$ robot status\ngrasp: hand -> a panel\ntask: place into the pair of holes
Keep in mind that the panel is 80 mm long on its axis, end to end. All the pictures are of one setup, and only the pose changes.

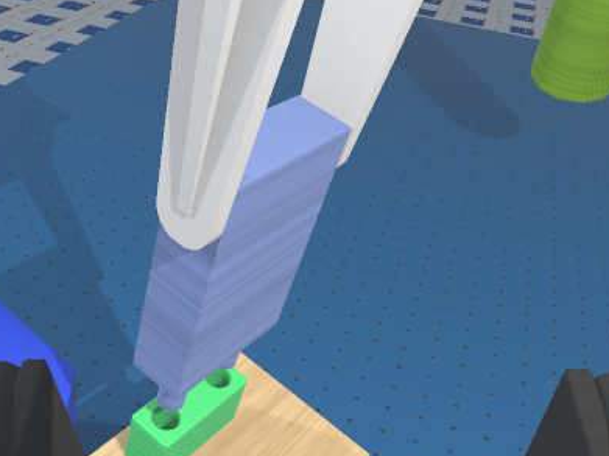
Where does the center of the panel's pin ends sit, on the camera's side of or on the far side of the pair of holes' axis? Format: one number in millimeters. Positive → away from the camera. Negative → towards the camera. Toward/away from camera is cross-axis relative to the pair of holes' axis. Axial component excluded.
0.0
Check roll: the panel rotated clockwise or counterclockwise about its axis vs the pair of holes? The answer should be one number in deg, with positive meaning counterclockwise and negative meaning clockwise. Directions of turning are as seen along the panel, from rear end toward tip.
0
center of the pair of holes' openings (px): (192, 396)
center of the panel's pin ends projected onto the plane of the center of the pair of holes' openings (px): (192, 396)
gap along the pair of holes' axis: 7.6 mm

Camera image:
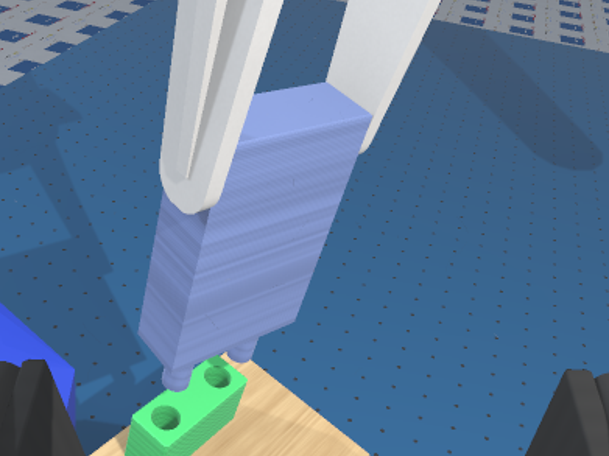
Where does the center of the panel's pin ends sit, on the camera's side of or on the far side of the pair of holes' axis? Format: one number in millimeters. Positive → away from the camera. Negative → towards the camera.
1.8
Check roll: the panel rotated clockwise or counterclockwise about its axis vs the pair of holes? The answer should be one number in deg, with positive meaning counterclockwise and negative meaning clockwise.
-12
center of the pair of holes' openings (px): (192, 396)
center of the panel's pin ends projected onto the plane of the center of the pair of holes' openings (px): (200, 393)
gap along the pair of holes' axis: 11.6 mm

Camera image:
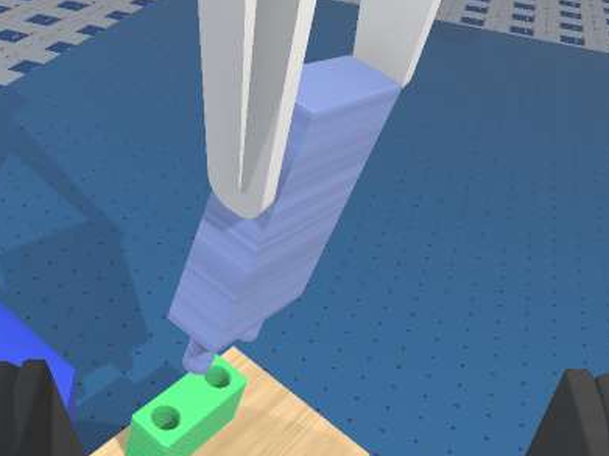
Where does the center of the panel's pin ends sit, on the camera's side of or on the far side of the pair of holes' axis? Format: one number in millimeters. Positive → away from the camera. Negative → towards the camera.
4.4
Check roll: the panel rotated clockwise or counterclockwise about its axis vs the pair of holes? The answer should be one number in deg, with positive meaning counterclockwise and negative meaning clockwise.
1
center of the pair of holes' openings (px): (192, 396)
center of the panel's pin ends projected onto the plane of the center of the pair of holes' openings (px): (208, 388)
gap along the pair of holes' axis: 17.6 mm

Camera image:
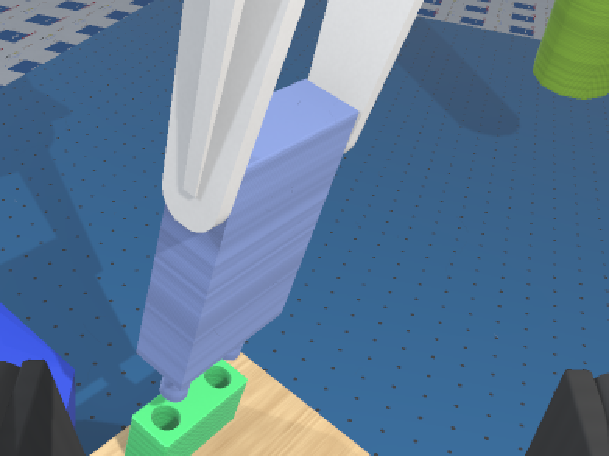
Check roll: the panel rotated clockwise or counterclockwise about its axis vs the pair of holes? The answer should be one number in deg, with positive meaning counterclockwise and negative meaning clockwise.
0
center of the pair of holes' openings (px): (192, 396)
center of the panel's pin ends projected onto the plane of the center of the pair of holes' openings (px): (193, 396)
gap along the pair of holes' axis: 11.6 mm
